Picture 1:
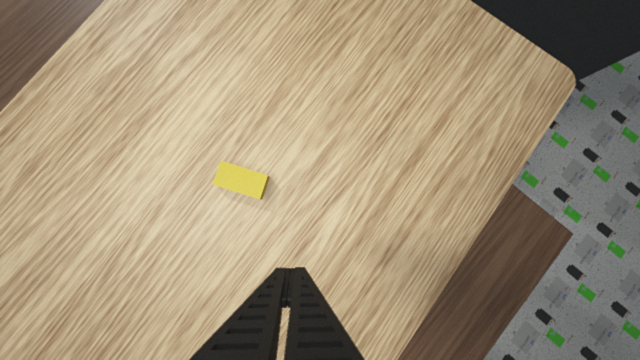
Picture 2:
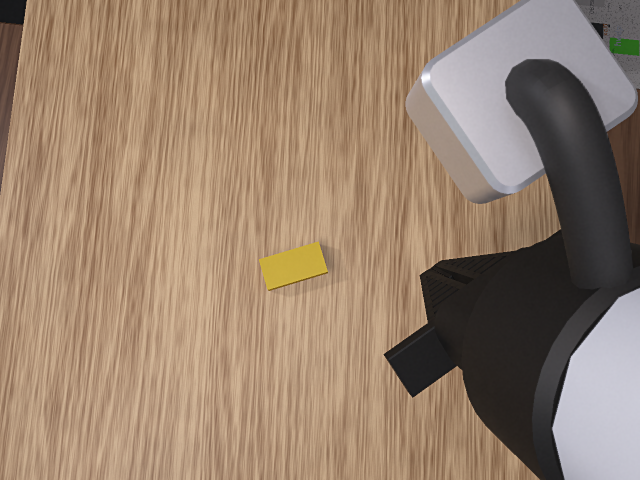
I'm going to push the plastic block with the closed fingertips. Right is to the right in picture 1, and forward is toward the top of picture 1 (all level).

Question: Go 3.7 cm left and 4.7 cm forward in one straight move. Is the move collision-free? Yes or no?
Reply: Yes
